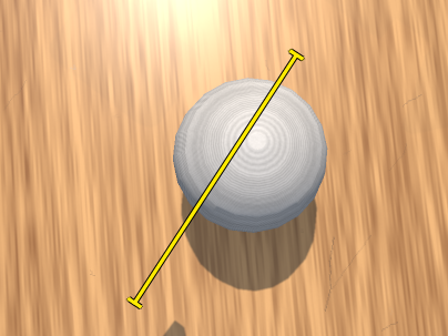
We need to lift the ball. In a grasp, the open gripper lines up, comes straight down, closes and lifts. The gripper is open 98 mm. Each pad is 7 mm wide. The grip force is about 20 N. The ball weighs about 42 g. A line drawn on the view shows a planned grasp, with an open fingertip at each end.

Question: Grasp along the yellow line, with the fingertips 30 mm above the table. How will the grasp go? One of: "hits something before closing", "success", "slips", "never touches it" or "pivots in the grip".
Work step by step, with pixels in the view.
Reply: Open fingertips: [134, 302] and [296, 54]
Way in: clear.
The fingers overlap it by 21 mm from their tips.
Width at the pads: 49 mm
Once gripped, the pads press on it about 15° from head-on.
Weight: about 42 g
Center of mass: [249, 156], 5 mm horizontally from the middle of where it's gripped
The pads can hold that.
Answer: success
